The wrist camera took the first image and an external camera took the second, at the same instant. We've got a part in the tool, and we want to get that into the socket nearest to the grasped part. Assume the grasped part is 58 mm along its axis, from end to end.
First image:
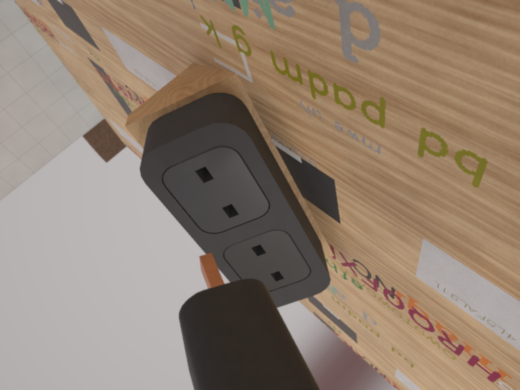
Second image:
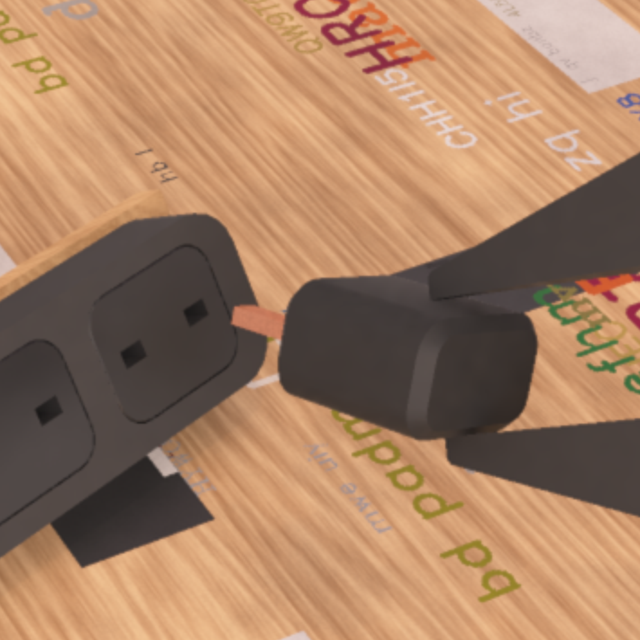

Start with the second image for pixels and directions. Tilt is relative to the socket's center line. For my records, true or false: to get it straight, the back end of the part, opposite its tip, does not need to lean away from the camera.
True

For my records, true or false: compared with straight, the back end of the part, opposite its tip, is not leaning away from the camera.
False

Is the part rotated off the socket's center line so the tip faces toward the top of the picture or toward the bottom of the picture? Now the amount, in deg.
Up, 16°

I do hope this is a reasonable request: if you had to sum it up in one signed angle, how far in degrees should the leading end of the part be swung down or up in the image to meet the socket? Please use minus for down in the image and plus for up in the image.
-16°

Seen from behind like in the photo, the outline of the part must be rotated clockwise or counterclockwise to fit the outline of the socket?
counterclockwise

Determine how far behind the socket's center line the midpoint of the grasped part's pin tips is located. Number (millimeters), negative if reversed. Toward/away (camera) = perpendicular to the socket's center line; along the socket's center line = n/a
-3.3

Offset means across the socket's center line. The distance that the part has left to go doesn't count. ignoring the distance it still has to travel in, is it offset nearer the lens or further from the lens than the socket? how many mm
nearer the lens, 3.3 mm

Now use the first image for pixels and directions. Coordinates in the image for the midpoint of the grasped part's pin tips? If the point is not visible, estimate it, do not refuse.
[208, 284]

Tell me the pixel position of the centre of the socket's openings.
[218, 193]

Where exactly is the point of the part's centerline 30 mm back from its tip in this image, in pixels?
[237, 359]

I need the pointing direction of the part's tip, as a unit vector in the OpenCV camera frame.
[-0.36, -0.53, 0.77]

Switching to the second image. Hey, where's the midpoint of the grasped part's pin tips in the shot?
[274, 312]

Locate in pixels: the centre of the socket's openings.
[165, 333]

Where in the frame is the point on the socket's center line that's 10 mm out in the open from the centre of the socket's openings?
[192, 332]

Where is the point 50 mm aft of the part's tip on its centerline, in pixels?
[454, 370]

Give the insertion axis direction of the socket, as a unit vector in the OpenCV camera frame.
[-0.57, 0.00, 0.82]

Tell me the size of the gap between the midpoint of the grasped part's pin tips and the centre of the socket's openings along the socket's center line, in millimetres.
42.2 mm

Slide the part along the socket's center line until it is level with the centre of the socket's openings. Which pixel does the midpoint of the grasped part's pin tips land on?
[153, 318]

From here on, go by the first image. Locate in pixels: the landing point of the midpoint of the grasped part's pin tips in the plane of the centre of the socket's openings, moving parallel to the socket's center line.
[209, 200]
